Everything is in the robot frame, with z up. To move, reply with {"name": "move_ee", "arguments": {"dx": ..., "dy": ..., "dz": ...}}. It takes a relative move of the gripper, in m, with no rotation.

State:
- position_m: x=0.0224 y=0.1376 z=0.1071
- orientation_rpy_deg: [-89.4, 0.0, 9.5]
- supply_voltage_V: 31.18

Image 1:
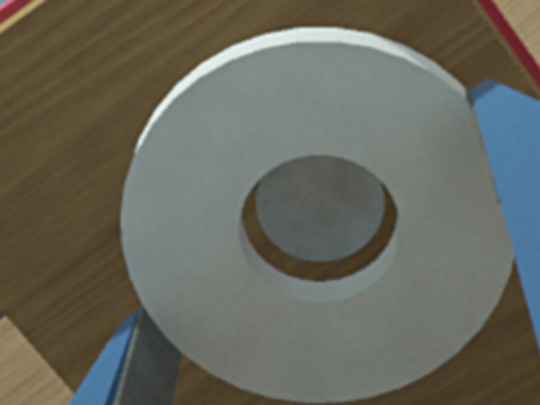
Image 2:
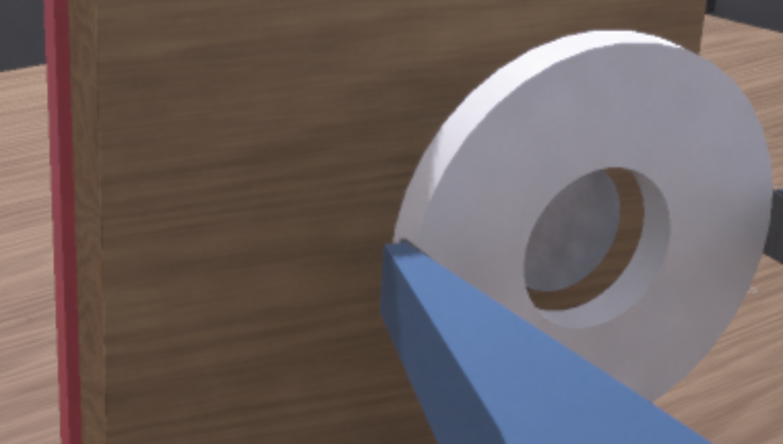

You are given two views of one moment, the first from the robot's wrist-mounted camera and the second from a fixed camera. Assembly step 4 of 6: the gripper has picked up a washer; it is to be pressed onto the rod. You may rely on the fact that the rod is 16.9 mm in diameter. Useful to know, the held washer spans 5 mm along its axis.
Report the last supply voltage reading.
31.18 V
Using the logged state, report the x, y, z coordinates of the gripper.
x=0.0224 y=0.1376 z=0.1071
